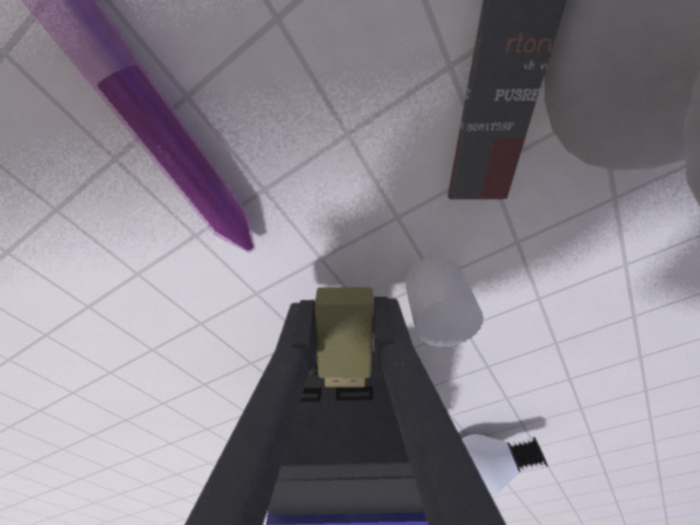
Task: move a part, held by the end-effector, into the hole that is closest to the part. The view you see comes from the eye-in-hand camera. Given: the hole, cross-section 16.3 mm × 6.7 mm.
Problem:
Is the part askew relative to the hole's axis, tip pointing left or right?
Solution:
Left
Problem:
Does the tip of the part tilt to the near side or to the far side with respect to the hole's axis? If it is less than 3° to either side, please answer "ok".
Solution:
Near side
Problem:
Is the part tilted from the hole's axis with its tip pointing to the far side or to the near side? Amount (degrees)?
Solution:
7° to the near side
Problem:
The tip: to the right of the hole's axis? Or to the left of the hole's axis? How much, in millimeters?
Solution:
4 mm left
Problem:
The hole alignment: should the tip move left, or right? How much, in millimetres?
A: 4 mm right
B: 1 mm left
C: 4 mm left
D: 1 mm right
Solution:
A
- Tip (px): [344, 380]
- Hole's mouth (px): [354, 393]
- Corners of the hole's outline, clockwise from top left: [336, 386], [372, 385], [373, 399], [335, 401]
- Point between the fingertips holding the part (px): [344, 313]
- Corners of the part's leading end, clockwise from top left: [325, 374], [363, 374], [364, 386], [324, 386]
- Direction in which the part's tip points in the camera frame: [-0.01, 0.89, 0.46]
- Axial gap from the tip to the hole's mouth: 11 mm
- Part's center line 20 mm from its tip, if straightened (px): [341, 347]
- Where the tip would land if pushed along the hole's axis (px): [346, 396]
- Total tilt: 8°
